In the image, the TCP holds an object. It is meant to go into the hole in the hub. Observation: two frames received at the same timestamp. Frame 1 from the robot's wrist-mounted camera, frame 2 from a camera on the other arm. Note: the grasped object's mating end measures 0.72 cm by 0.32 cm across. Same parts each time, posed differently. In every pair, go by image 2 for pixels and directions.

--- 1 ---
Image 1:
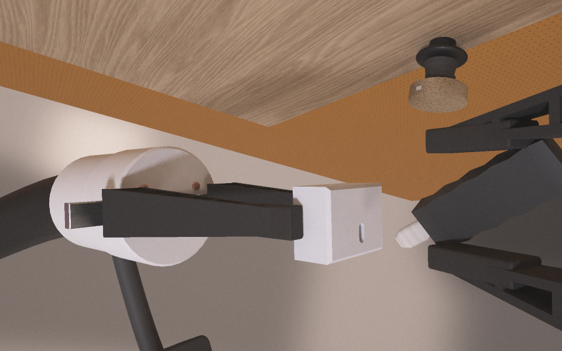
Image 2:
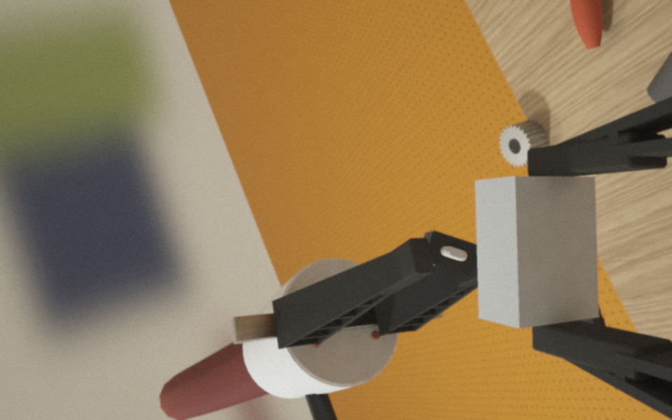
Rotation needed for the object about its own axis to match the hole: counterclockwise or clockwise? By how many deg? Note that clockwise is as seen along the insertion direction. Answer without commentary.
Clockwise, 21°
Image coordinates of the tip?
[456, 253]
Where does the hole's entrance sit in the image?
[499, 240]

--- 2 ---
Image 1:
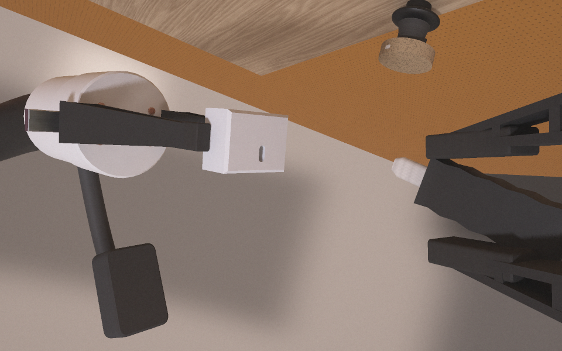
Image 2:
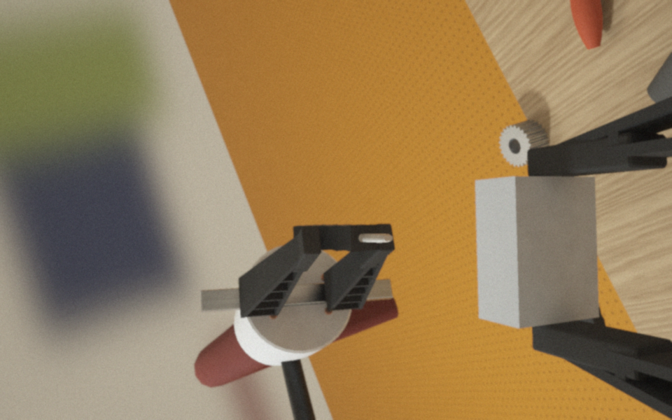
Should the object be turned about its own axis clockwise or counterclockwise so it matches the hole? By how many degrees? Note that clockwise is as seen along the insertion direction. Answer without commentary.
0°
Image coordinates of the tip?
[388, 238]
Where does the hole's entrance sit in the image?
[499, 240]

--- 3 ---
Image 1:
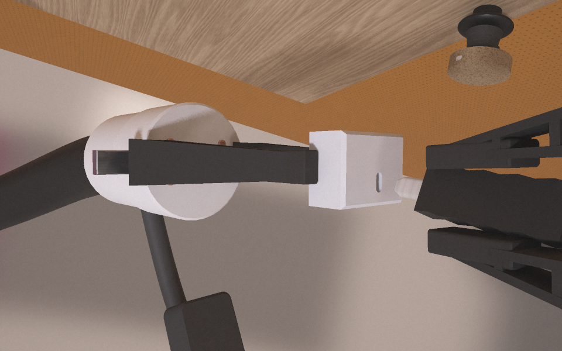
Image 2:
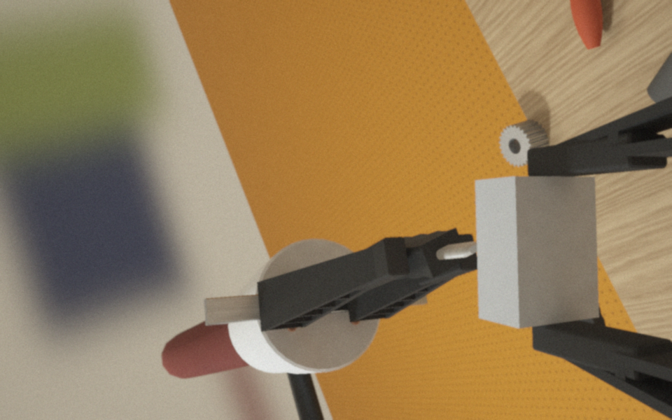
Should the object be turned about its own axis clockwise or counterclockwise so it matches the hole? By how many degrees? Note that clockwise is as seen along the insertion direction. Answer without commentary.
Counterclockwise, 19°
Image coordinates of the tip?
[475, 248]
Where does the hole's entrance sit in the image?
[499, 240]

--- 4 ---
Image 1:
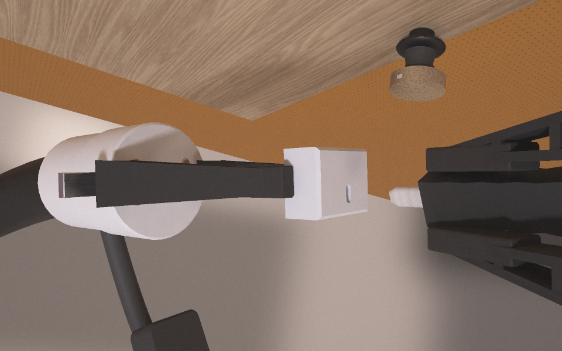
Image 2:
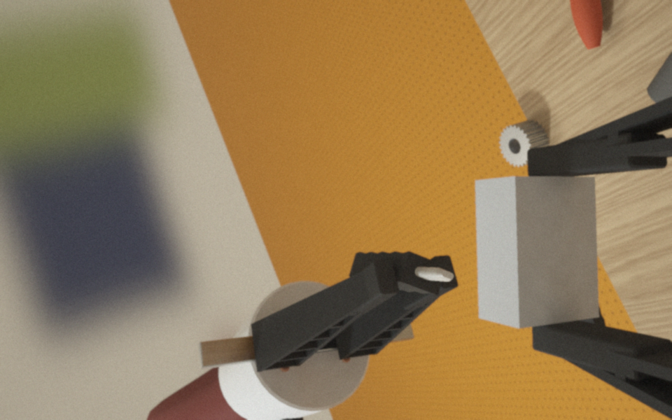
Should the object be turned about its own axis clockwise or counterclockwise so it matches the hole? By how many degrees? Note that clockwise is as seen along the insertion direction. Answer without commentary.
Clockwise, 22°
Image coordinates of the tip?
[447, 274]
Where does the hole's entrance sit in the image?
[499, 240]

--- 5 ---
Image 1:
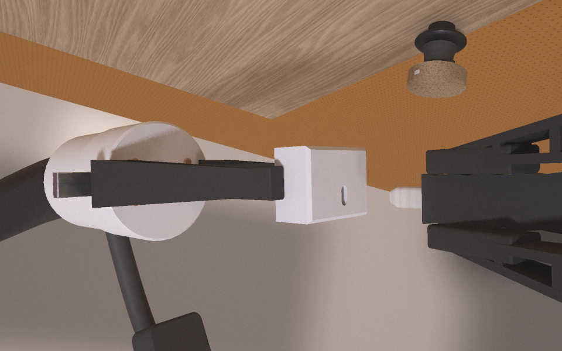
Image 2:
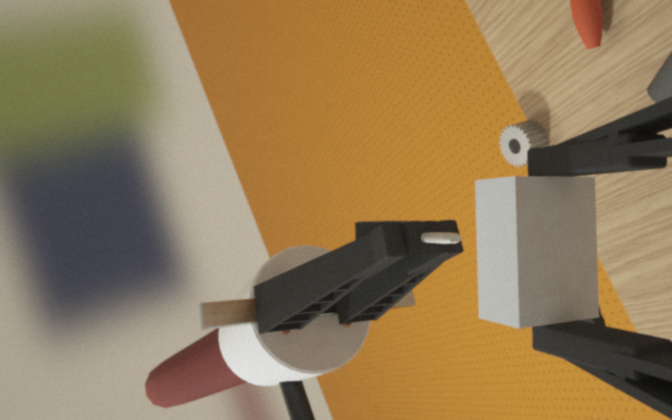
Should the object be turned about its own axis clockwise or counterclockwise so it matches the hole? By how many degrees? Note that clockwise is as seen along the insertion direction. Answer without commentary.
0°
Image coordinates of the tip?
[455, 238]
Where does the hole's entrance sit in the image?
[499, 240]

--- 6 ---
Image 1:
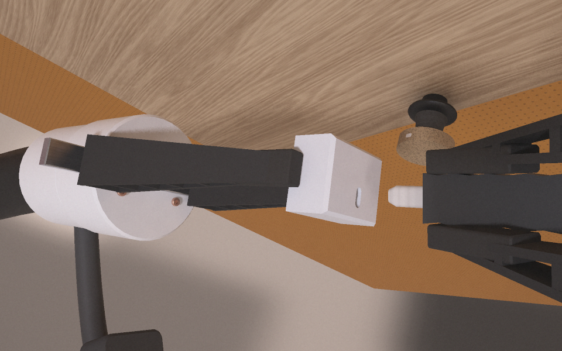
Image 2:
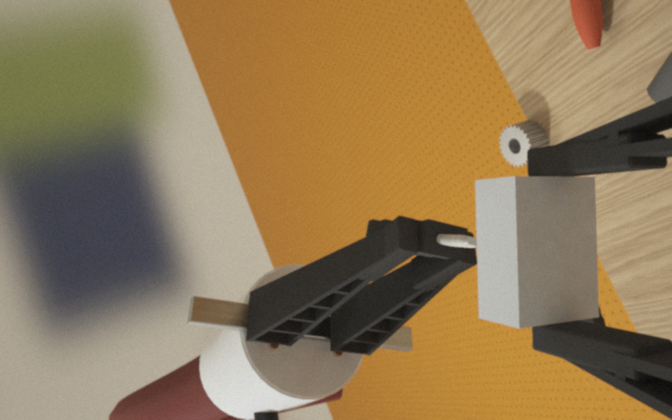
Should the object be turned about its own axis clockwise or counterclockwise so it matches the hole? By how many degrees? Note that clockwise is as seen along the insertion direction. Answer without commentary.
Clockwise, 13°
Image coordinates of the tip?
[473, 241]
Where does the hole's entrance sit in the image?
[499, 240]
